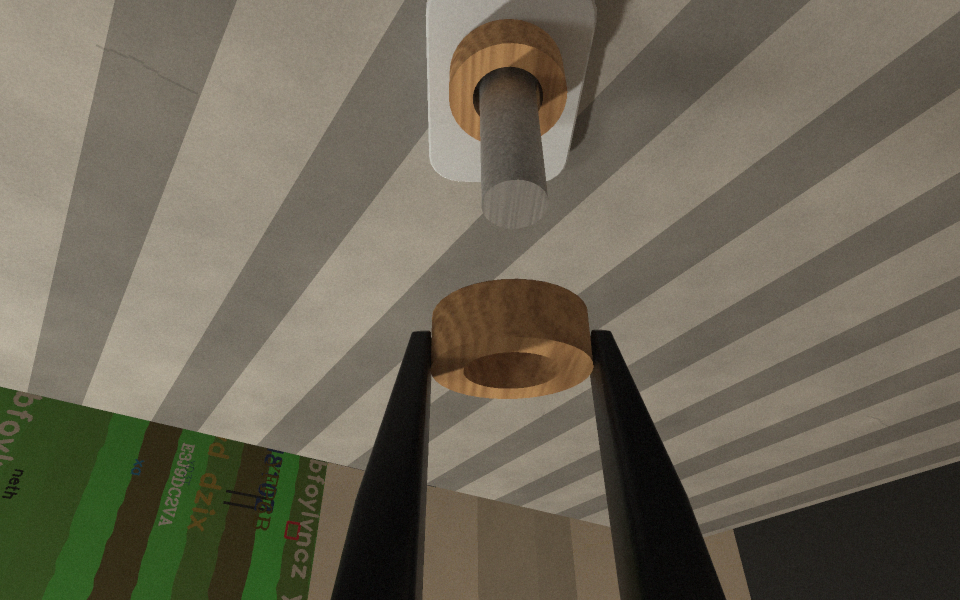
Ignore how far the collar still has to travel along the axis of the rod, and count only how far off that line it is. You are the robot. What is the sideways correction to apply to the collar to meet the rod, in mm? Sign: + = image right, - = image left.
+2.3 mm

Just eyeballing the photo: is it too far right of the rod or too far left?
It's too far left.

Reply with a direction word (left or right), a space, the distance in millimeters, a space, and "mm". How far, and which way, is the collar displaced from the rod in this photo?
left 2.3 mm

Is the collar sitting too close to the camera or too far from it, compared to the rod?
Too far

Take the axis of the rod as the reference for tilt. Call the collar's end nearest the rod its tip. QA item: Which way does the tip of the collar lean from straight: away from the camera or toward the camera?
The tip leans 8° toward the camera.
